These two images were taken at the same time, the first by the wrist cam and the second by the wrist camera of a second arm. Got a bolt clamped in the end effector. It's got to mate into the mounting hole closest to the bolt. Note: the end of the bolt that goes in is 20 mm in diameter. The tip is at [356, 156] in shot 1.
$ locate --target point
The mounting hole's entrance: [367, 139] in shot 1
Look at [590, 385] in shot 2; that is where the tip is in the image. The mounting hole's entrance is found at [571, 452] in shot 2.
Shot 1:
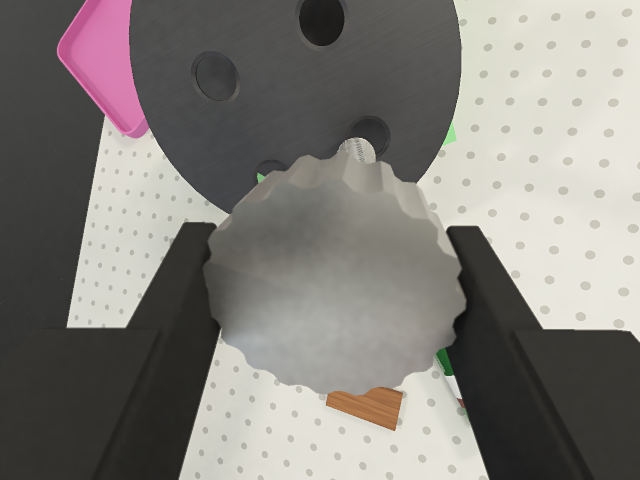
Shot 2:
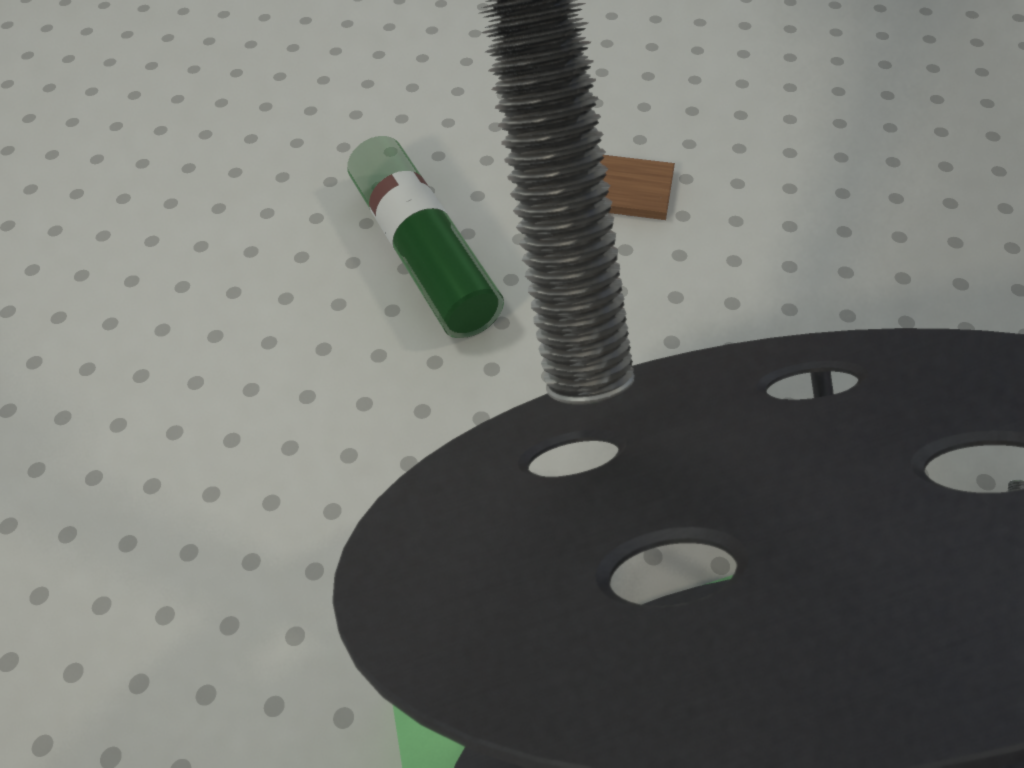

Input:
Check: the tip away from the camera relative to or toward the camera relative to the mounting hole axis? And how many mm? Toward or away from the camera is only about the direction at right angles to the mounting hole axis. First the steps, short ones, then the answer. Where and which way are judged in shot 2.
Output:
Shot 2: tip at [590, 385], mounting hole at [571, 452]
Shot 1: tip at [356, 156], mounting hole at [367, 139]
Let g be the gap along the axis, d the offset away from shot 2's camera, and s the offset to the right in shot 2
s ≈ 7.1 mm
In shot 2 it looks 13.2 mm out along the axis: 0.93 g + 0.37 d - 0.01 s = 13.2
In shot 1 it looks 7.1 mm out along the axis: 0.29 g + 0.95 d - 0.04 s = 7.1
Solving: g = 12.7 mm, d = 3.9 mm
Answer: Away, 3.9 mm

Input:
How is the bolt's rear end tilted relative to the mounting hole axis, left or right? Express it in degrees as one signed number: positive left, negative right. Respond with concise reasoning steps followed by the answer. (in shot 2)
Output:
Tip at [590, 385]
50 mm back along its center line: [554, 155]
If it were straight, that would be at [540, 154]
The difference has a component of 13.3 px right
At about 5.06 px/mm, that's 13.3 / 5.06 = 2.6 mm
Its rear end leans asin(2.6 / 50) = 3° that way, so its tip points left
Answer: -3

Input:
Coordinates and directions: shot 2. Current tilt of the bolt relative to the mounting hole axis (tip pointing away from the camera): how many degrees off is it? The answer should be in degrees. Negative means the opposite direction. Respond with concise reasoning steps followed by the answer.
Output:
If it were straight, the bolt would be seen about 72° from end-on
It's seen about 65° from end-on
Its rear end leans 72 - 65 = 7° toward the camera, so its tip points away from the camera
Answer: 7

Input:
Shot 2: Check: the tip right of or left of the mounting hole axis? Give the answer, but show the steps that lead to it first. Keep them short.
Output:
Tip at [590, 385], mounting hole at [571, 452]
Gap along the axis ≈ 12.8 mm
Pushed straight in, it lands at [602, 438]
Its miss has a component of 32.4 px right
Scale that way ≈ 4.56 px/mm
Offset = 32.4 / 4.56 = 7.1 mm
Answer: Right
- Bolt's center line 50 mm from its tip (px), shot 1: [350, 187]
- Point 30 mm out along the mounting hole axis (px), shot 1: [371, 159]
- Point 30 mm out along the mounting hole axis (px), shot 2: [541, 321]
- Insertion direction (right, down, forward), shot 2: [0.23, 0.93, 0.29]
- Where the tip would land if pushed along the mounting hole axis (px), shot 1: [355, 148]
